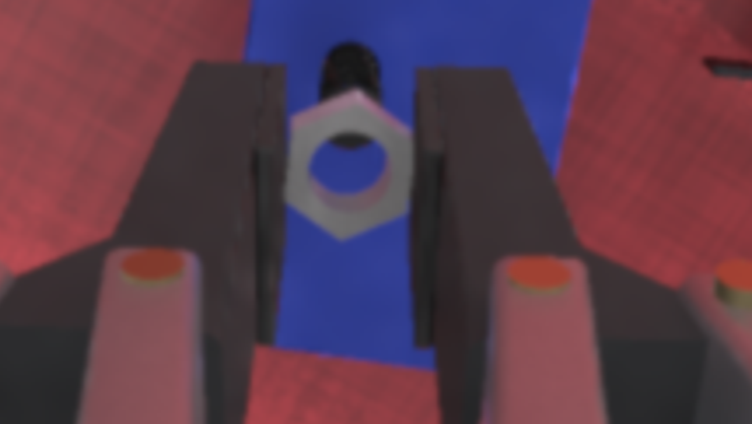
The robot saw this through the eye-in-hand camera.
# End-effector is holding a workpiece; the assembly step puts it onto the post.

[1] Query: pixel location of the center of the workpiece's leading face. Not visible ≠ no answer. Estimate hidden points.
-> [347, 156]
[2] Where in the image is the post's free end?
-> [350, 119]
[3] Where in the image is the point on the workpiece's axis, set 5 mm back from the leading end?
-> [349, 168]
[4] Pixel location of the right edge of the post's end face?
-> [383, 119]
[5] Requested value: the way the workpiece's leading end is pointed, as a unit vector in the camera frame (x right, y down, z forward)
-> [-0.05, -0.27, 0.96]
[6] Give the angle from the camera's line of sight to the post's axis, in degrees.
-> 16 degrees
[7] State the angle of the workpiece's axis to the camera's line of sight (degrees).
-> 15 degrees
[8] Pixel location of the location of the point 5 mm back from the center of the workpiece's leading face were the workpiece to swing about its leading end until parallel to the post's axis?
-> [346, 170]
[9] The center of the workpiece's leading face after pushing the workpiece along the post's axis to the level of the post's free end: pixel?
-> [347, 128]
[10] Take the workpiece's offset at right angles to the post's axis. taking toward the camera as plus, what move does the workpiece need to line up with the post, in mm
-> +1 mm
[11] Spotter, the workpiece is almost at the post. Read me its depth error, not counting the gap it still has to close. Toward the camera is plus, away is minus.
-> -1 mm
